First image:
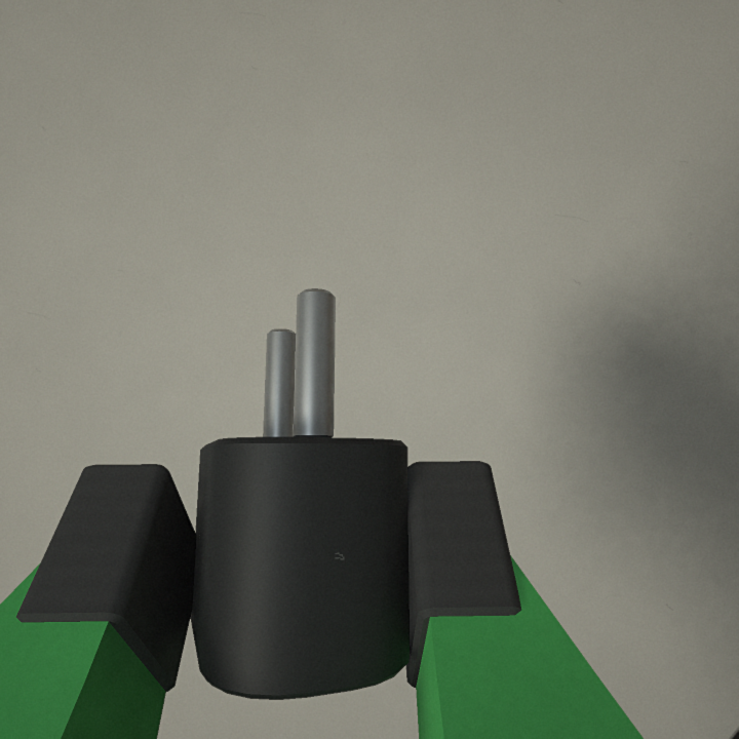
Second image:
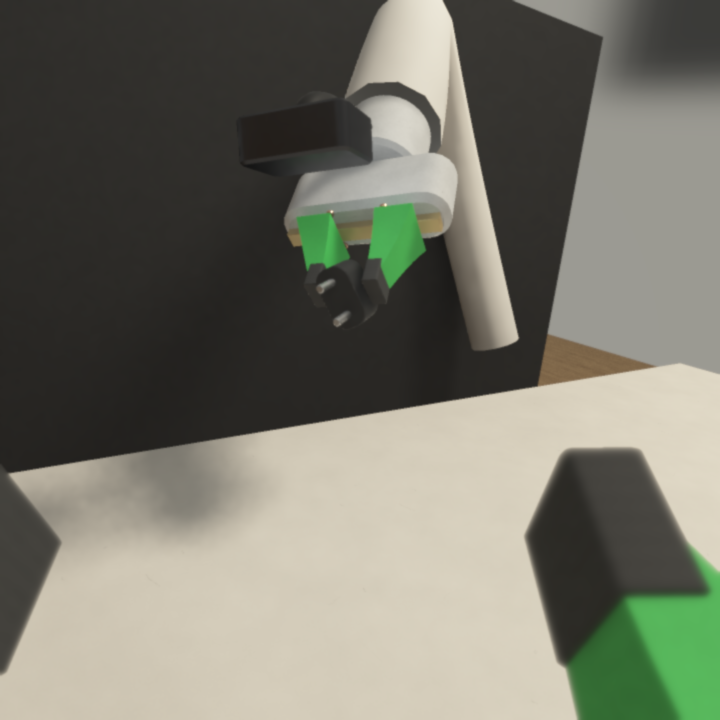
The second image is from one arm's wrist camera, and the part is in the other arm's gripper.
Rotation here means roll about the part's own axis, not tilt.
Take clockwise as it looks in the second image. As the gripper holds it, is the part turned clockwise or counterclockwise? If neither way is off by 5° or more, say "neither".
counterclockwise
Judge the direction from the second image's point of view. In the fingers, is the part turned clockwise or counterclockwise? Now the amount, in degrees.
counterclockwise, 20.0°
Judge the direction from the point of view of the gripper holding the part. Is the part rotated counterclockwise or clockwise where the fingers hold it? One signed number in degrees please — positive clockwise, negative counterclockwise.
20.0
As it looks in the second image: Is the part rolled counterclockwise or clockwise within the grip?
counterclockwise
